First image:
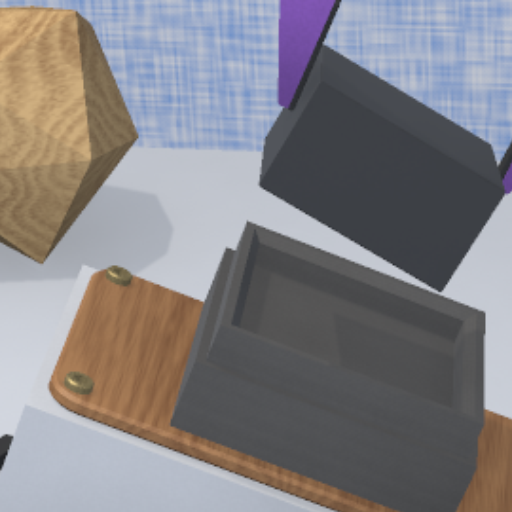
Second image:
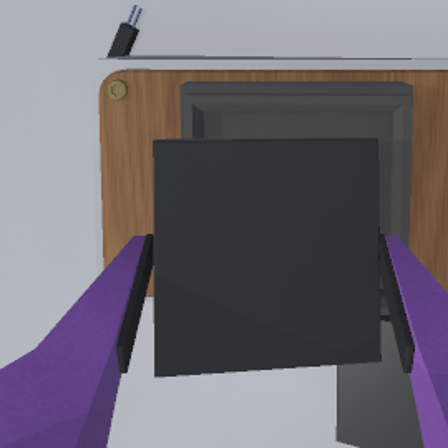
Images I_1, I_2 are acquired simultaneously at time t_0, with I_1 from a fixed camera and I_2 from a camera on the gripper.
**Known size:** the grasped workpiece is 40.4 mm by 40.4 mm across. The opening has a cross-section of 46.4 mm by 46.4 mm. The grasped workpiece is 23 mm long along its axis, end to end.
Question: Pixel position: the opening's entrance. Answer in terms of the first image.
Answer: (360, 318)

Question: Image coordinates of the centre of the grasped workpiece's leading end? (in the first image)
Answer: (349, 214)

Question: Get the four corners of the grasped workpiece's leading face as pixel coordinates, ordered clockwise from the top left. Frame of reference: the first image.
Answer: (263, 140), (432, 239), (440, 293), (257, 186)

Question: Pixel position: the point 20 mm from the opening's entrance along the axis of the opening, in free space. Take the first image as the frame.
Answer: (397, 232)

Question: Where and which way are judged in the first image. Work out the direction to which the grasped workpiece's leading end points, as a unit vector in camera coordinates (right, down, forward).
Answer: [-0.50, 0.80, 0.33]

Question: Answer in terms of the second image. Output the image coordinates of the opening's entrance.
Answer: (296, 207)

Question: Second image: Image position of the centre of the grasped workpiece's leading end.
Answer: (252, 233)

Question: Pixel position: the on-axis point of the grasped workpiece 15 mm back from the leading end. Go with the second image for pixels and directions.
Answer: (263, 246)

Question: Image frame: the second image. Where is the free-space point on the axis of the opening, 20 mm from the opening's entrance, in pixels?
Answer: (300, 232)

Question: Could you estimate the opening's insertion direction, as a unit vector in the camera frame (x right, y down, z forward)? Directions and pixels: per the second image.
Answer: [0.01, -0.12, 0.99]

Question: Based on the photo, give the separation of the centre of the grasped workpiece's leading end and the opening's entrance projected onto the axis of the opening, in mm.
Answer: 20.0

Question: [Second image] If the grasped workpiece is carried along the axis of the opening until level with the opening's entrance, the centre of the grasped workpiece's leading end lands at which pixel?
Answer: (254, 208)

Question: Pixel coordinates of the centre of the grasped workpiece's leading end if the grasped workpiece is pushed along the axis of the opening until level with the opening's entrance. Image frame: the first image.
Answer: (312, 300)

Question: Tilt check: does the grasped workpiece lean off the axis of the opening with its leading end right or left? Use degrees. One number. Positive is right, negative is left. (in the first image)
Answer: -9

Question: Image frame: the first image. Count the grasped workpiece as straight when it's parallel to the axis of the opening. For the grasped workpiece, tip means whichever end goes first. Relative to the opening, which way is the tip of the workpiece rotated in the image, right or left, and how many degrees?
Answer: Left, 9 degrees

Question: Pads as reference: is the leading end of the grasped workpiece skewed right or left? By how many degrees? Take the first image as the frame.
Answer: 9° left

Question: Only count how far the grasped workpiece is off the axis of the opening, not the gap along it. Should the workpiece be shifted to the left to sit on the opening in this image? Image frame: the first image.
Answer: No

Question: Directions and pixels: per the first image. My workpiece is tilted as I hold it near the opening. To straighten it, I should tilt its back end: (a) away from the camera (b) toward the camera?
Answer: b

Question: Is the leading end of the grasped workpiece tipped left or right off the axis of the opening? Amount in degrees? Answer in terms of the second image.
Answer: 10° left

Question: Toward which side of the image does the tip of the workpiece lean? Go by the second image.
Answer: Left
